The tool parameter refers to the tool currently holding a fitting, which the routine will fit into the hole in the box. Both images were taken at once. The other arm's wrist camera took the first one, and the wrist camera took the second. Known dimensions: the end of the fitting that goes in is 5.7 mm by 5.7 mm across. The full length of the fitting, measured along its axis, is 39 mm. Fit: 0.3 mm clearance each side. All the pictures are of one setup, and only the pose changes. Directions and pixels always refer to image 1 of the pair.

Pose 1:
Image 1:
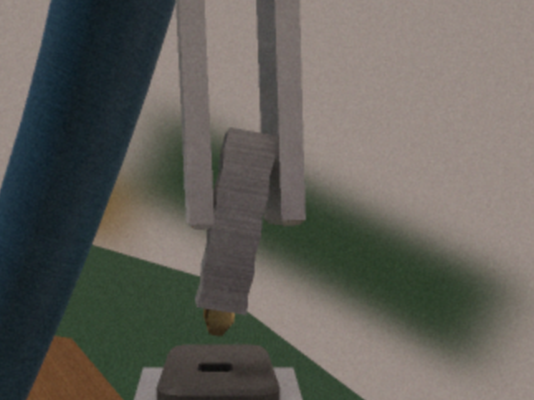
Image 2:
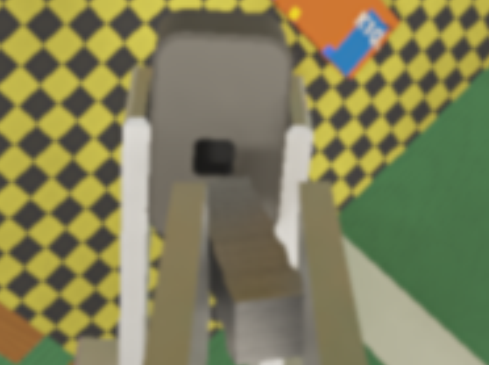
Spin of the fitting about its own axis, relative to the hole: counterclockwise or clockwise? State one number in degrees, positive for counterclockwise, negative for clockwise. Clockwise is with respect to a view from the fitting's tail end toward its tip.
5
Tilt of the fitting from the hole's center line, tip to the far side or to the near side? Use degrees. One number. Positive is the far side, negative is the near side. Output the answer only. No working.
-1
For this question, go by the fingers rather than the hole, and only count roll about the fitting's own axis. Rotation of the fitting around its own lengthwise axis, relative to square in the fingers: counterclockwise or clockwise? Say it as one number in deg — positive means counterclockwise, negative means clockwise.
0
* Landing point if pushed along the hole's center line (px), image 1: (215, 370)
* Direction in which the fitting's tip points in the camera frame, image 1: [-0.17, 0.98, 0.09]

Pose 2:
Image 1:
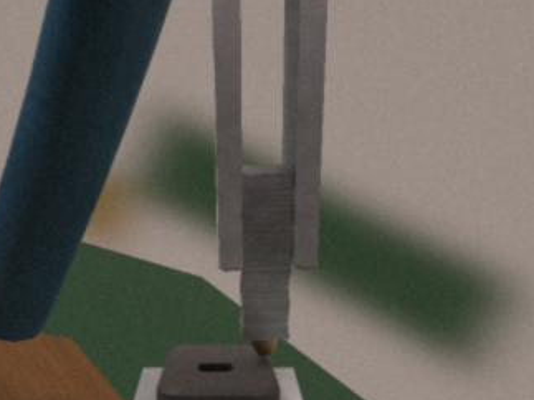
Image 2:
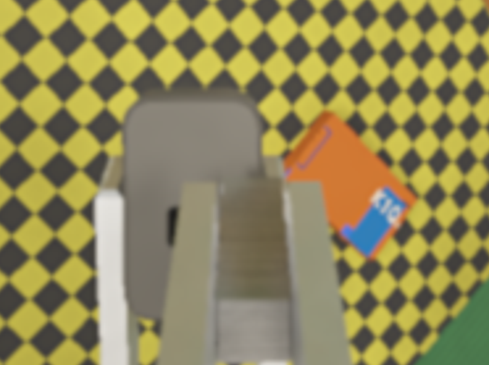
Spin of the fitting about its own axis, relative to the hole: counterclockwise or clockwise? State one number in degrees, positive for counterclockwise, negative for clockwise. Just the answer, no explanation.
1
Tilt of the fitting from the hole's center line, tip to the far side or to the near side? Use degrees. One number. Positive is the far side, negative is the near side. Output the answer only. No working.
15
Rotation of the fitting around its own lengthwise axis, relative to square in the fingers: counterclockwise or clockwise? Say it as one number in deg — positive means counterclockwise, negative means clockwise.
0
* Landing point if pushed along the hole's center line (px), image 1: (263, 359)
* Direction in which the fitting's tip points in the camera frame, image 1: [0.02, 0.93, 0.35]

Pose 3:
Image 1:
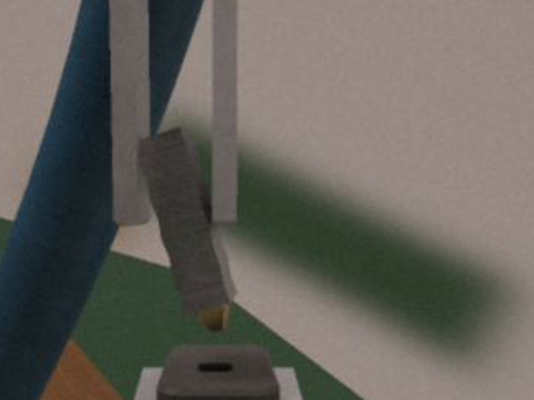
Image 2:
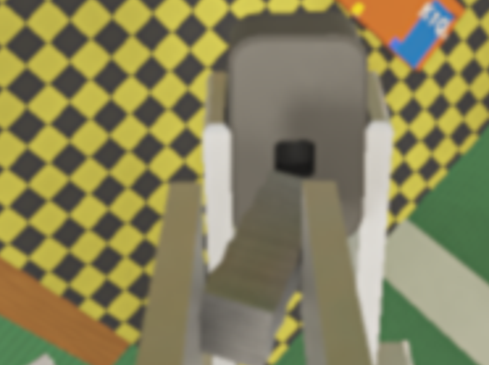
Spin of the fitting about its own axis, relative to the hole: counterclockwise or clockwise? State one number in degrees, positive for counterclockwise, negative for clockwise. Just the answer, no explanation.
-10
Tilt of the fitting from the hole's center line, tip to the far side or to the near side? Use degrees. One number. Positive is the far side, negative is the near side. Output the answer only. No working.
2
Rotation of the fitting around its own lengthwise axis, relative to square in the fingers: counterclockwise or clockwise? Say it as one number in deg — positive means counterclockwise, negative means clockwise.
-10
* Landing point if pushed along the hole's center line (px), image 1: (218, 369)
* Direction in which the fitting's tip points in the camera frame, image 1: [0.27, 0.96, 0.13]

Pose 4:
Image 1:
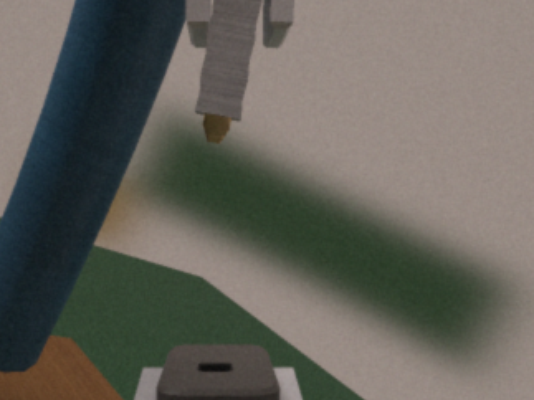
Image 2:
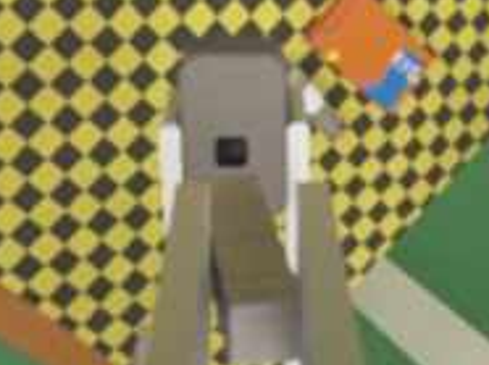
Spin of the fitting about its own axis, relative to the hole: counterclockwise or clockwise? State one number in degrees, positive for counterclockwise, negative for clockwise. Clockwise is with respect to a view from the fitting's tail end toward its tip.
0
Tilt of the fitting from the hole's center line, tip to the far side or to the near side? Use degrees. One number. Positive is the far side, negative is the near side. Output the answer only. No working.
6
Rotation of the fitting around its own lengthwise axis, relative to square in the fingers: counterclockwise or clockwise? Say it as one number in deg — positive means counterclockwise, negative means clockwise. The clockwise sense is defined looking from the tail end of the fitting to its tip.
0
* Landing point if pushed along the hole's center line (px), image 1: (213, 354)
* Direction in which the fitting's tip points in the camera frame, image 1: [-0.17, 0.96, 0.20]

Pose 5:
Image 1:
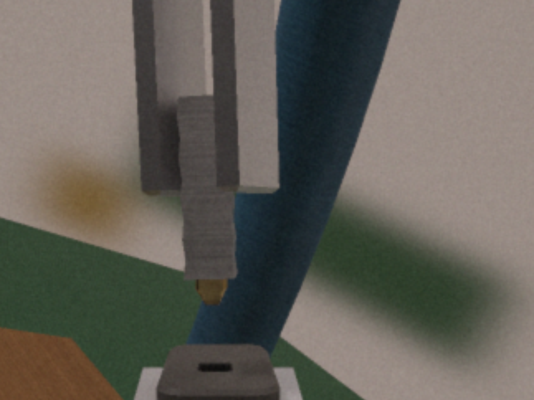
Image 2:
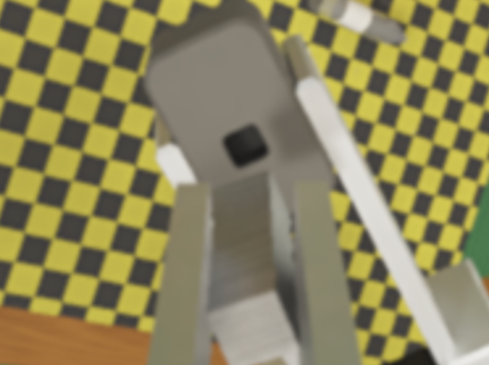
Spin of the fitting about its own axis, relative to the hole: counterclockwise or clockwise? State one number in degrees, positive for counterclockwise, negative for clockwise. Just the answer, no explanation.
-5
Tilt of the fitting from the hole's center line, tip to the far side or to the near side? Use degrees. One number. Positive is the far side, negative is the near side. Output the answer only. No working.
0
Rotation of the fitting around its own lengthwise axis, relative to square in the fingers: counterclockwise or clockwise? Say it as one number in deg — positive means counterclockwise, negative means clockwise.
20
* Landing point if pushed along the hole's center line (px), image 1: (212, 369)
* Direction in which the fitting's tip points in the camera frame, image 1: [0.04, 0.99, 0.10]

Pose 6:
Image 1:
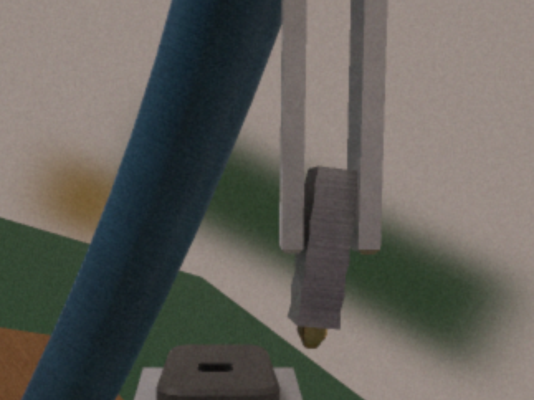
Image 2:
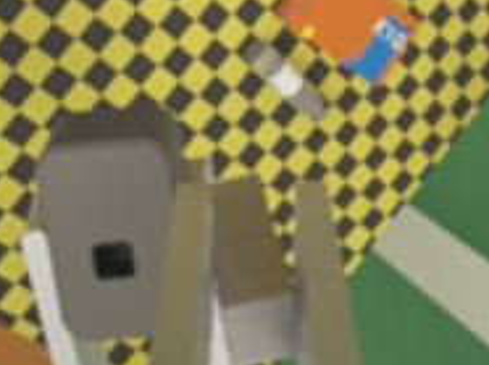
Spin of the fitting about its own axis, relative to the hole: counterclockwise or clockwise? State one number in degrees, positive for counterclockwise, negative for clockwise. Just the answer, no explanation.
6
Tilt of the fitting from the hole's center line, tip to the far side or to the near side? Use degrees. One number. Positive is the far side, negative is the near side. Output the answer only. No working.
0
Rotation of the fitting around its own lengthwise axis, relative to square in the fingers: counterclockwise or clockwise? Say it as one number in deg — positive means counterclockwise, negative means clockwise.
10
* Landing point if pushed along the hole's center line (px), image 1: (309, 353)
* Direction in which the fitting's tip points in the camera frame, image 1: [-0.11, 0.99, 0.11]
